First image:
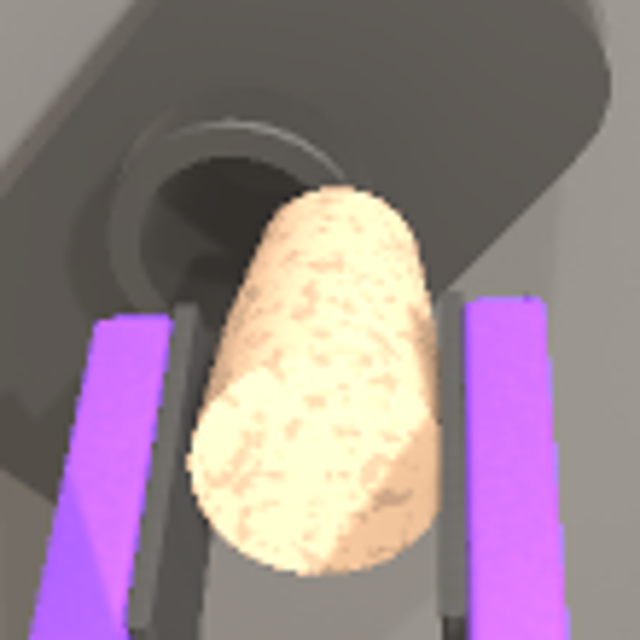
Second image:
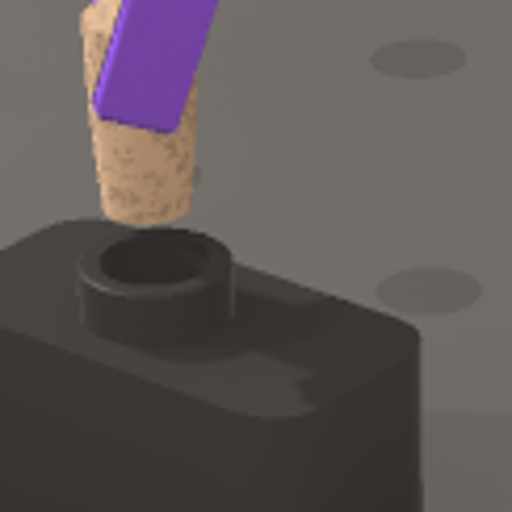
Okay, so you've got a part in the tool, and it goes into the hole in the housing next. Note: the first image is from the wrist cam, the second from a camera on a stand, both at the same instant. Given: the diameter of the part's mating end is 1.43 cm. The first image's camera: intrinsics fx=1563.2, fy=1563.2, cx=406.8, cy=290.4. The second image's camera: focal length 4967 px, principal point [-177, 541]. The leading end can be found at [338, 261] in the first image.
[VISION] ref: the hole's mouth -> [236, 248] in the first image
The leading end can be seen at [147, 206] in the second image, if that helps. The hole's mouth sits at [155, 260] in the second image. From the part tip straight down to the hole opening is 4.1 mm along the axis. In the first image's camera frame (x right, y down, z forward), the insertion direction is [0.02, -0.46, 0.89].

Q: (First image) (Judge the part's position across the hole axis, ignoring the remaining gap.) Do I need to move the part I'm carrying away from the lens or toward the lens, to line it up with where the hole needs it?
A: I need to move it away from the lens.
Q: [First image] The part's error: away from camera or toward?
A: Toward the camera.
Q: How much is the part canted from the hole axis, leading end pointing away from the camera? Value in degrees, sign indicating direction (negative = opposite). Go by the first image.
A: 0
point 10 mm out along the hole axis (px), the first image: [220, 308]
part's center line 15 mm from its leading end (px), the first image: [329, 361]
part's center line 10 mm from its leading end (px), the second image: [144, 138]
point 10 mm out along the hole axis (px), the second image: [152, 192]
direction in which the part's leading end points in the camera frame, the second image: [0.07, 0.88, 0.48]
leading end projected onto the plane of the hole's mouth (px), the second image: [148, 233]
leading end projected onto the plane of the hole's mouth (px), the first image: [341, 237]
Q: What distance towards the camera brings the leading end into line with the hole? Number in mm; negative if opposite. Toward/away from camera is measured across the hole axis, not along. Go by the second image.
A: +8.2
